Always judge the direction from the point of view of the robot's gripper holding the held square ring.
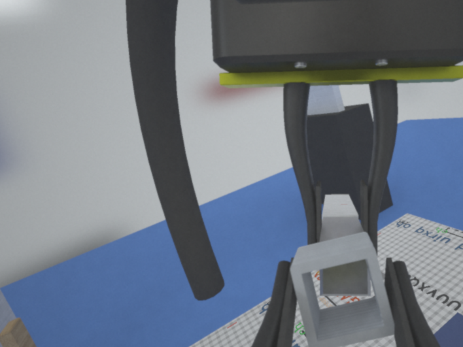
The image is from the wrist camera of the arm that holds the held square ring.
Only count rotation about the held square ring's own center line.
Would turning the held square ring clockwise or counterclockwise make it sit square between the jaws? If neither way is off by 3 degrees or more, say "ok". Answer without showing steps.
clockwise
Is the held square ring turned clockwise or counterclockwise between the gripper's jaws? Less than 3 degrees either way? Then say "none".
counterclockwise
